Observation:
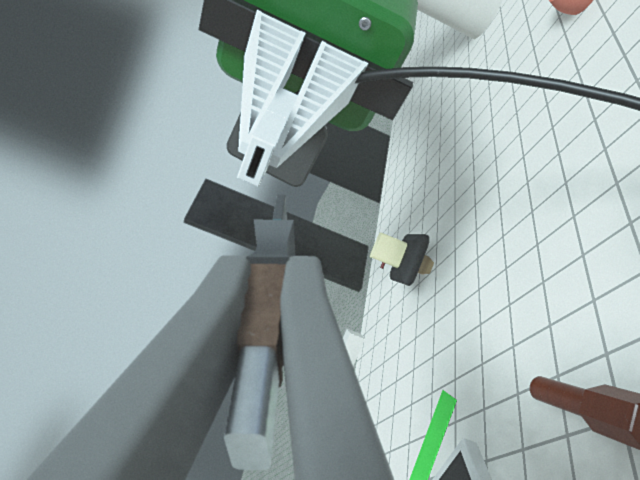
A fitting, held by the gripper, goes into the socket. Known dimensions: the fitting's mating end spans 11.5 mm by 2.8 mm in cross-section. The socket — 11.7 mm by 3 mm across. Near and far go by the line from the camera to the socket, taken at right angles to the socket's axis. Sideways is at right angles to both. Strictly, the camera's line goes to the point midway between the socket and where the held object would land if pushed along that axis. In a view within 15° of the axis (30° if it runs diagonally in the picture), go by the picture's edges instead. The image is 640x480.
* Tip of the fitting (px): x=282, y=209
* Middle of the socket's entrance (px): x=255, y=162
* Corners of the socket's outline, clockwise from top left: x=256, y=145, x=265, y=149, x=254, y=179, x=245, y=175
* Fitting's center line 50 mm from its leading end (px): x=263, y=342
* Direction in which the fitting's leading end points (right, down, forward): [0.02, -0.65, 0.76]
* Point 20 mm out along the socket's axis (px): x=237, y=197
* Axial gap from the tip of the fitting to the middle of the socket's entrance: 7.8 mm
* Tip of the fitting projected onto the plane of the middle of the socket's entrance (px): x=286, y=195

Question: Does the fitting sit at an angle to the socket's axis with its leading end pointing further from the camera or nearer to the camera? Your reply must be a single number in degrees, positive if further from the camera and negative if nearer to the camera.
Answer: 0

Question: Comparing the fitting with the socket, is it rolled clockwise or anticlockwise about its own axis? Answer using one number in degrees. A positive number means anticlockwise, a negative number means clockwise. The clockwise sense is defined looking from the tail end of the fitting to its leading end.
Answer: +23

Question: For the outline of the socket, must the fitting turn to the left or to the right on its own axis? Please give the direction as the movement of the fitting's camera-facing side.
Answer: Right

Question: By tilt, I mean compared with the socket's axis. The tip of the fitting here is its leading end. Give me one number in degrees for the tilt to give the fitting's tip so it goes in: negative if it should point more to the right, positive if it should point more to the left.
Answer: -7°

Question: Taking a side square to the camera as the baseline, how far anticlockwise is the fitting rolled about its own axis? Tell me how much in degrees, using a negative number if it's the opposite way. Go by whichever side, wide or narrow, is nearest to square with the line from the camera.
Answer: +10

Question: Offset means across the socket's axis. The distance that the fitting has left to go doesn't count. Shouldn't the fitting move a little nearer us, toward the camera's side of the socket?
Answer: Yes
